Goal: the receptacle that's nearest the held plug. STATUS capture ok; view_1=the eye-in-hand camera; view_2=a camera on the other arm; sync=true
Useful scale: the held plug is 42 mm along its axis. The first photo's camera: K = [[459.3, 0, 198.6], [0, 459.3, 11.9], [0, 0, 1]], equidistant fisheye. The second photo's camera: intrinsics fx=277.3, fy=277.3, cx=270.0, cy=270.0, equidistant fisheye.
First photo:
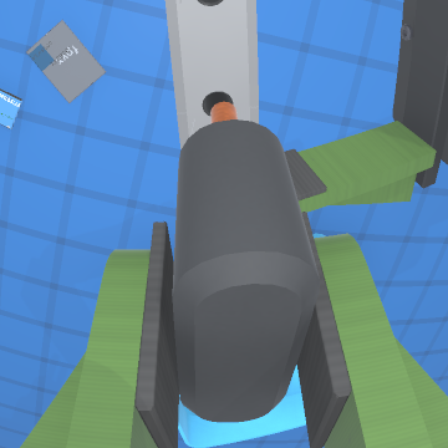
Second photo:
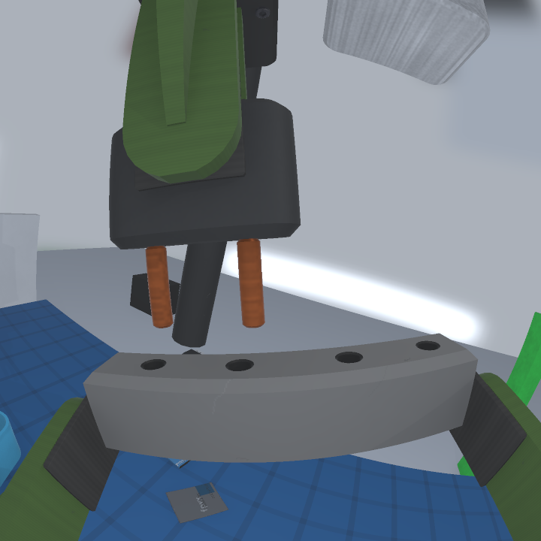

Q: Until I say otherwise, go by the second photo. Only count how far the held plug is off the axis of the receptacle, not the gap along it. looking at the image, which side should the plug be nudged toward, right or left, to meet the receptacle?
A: left
